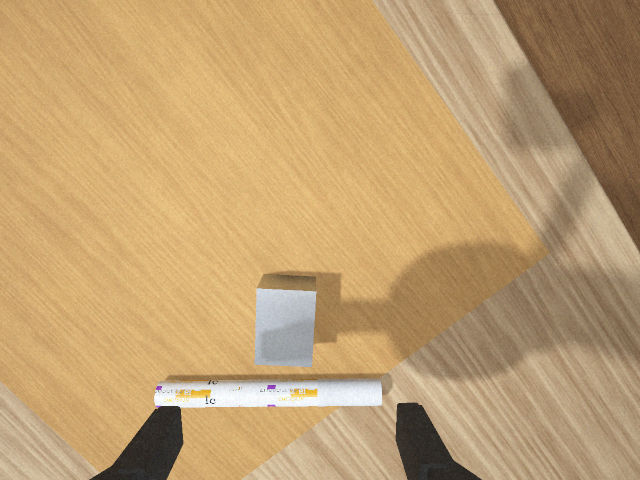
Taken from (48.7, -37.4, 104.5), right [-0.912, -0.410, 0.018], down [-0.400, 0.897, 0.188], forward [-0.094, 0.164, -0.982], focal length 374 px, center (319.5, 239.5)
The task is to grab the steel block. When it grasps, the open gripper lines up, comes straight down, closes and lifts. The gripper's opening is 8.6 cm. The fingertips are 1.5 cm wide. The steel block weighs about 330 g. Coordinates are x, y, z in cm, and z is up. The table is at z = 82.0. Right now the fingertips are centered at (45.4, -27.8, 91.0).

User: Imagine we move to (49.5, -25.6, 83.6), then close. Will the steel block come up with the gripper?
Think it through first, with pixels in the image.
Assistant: Open fingertips: (146, 347) and (291, 345)
Their height above the table: 1.6 cm
Way in: a finger hits the steel block at (304, 342).
Answer: No.
